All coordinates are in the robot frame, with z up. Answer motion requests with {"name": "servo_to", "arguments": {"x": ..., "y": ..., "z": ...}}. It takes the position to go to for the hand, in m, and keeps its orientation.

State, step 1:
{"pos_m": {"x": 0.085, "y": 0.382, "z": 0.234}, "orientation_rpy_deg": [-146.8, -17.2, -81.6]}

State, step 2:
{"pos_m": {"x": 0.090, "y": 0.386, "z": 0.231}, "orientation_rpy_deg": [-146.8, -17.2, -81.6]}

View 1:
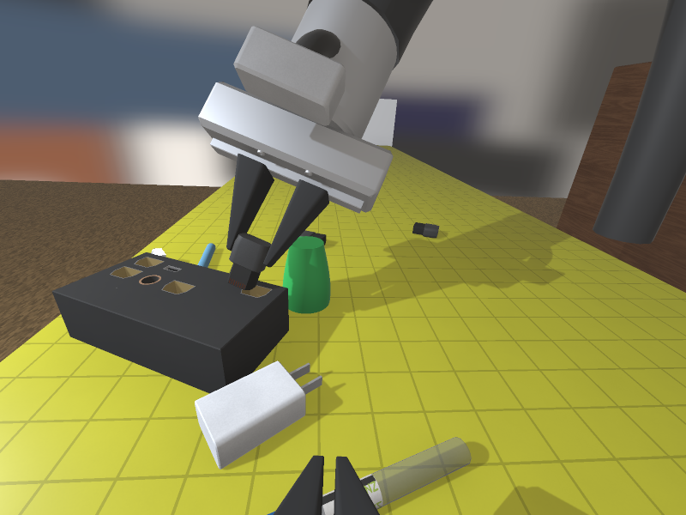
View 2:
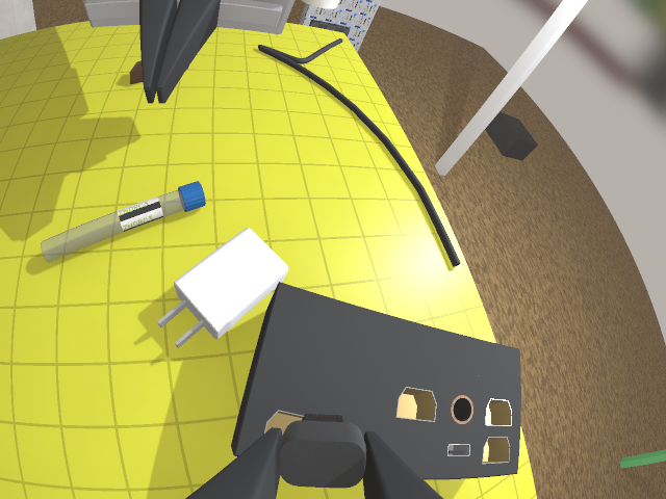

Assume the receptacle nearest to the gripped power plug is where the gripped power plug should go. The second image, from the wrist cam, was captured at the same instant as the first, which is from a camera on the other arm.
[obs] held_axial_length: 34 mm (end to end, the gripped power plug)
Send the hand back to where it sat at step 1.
{"name": "servo_to", "arguments": {"x": 0.085, "y": 0.382, "z": 0.234}}
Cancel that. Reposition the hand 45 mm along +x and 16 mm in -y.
{"name": "servo_to", "arguments": {"x": 0.135, "y": 0.370, "z": 0.231}}
